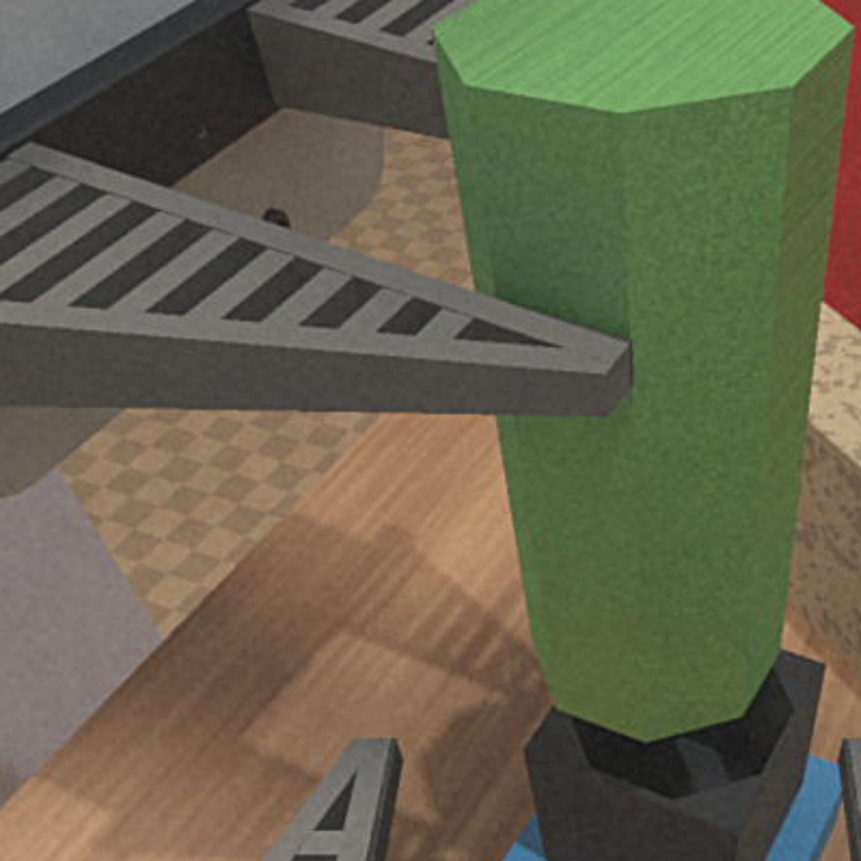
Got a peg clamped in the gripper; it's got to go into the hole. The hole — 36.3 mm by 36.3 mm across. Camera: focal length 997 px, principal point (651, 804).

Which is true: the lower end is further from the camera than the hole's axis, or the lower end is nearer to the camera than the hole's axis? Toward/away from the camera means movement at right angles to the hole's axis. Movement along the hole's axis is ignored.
nearer

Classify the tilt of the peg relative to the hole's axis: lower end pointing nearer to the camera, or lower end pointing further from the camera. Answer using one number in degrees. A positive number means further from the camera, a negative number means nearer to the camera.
-3

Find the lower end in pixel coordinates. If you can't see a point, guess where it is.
(655, 646)

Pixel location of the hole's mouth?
(678, 704)

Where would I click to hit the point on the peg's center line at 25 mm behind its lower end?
(652, 513)

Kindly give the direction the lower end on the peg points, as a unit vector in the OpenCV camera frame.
[0.02, 0.59, 0.81]

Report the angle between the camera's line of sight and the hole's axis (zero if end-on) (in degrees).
39

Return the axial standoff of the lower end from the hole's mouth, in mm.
16.4

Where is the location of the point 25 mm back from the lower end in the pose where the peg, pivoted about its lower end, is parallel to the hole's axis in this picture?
(653, 519)

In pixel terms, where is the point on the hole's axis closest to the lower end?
(679, 637)

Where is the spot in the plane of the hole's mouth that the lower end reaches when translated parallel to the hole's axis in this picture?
(656, 712)
